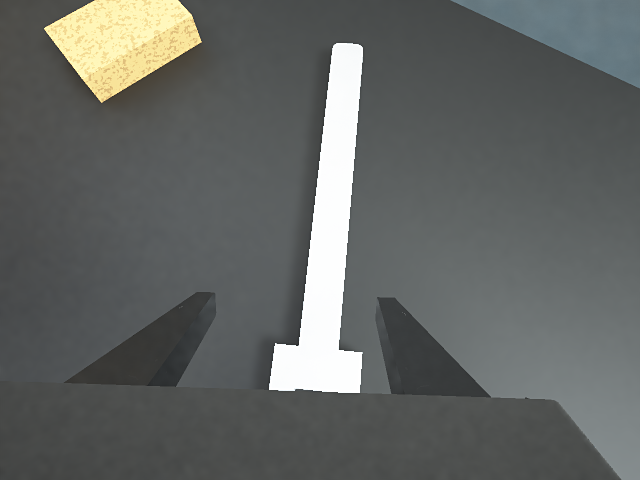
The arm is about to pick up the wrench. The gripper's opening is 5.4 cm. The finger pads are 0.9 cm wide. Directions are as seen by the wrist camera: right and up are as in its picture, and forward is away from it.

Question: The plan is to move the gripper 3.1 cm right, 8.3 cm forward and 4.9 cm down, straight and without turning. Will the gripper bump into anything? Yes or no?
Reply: No

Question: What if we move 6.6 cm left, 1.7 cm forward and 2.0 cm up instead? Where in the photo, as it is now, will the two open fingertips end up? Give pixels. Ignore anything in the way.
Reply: [53, 243] and [194, 247]

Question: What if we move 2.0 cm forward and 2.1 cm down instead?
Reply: [228, 350] and [369, 355]

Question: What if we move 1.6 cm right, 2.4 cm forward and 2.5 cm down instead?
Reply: [271, 356] and [408, 360]

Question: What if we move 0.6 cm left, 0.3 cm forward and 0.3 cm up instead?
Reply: [199, 292] and [356, 297]
